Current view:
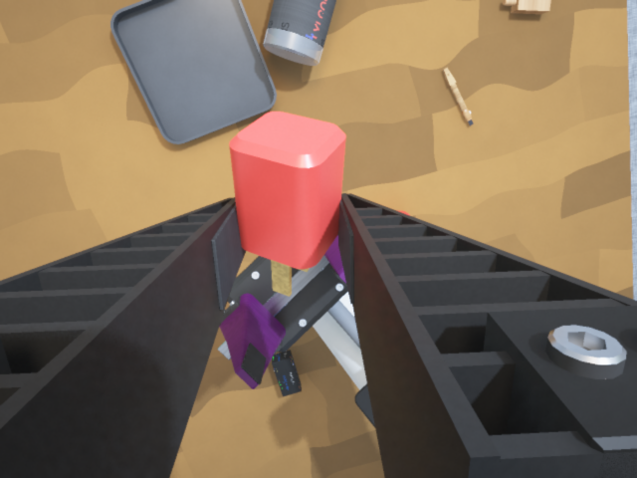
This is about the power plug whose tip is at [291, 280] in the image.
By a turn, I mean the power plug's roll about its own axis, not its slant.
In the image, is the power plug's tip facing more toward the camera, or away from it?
away

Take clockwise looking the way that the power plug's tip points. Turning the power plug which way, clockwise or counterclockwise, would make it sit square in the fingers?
counterclockwise

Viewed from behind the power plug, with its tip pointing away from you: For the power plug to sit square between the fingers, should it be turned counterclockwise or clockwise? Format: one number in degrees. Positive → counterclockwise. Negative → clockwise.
27
